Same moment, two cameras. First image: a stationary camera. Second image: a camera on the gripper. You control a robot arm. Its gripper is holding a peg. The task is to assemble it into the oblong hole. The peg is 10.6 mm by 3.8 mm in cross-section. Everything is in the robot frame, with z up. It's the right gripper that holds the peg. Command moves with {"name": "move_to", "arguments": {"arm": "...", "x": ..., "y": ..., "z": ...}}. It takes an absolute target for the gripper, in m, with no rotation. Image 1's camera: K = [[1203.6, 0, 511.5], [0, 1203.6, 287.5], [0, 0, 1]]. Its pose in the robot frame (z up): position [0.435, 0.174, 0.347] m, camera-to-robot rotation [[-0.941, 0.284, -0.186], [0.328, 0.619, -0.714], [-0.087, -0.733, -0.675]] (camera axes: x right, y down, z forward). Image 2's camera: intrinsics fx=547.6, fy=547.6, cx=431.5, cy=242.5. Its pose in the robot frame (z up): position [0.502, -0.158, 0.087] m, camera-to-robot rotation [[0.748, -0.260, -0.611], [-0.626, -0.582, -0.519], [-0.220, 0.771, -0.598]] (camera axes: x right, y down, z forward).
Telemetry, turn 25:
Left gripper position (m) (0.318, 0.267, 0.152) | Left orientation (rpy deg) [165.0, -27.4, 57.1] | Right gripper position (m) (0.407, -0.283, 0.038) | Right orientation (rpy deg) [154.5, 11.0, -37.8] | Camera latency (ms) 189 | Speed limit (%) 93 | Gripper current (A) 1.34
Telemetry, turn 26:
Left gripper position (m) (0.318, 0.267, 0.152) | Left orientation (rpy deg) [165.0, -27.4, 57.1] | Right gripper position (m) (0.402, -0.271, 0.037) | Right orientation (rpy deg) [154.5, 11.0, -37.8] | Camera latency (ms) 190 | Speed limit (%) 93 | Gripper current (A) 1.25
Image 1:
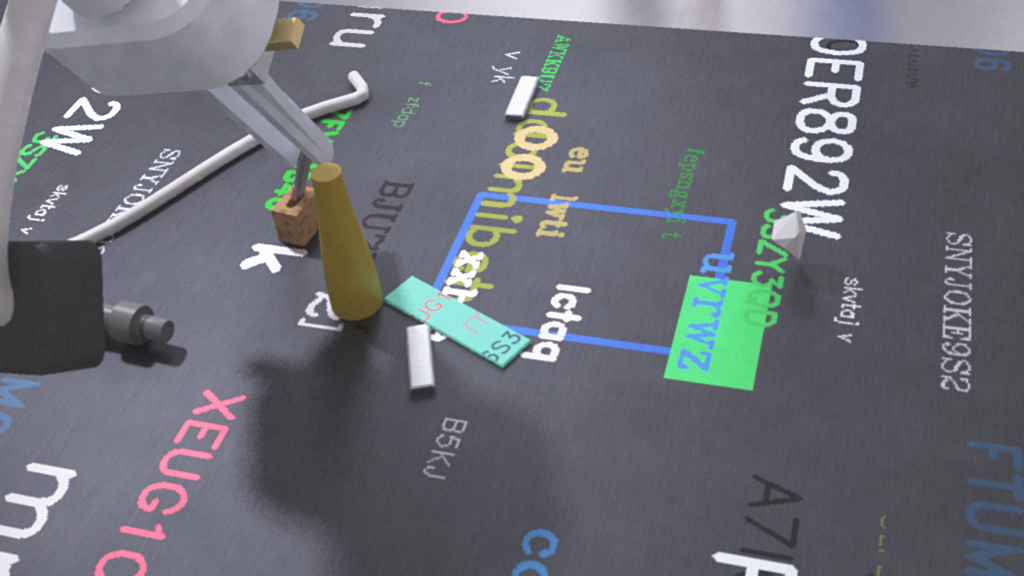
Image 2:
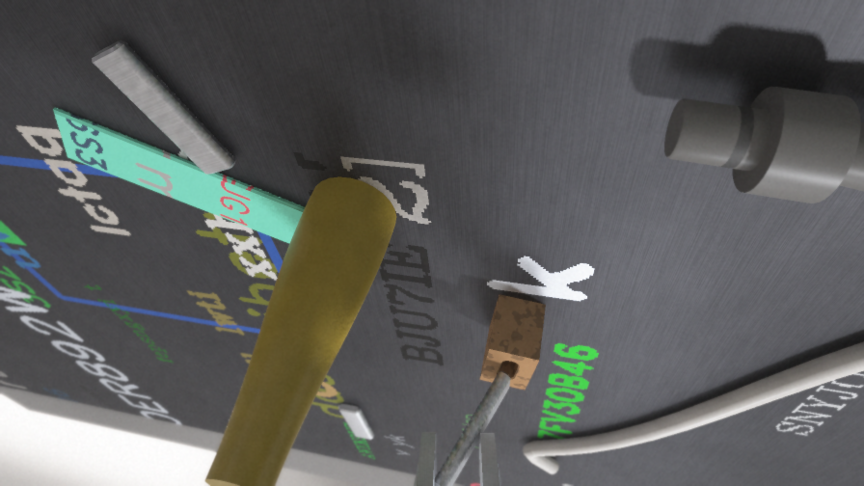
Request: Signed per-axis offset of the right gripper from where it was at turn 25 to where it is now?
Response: (-0.005, 0.012, -0.001)
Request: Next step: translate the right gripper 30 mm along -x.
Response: {"name": "move_to", "arguments": {"arm": "right", "x": 0.372, "y": -0.271, "z": 0.037}}
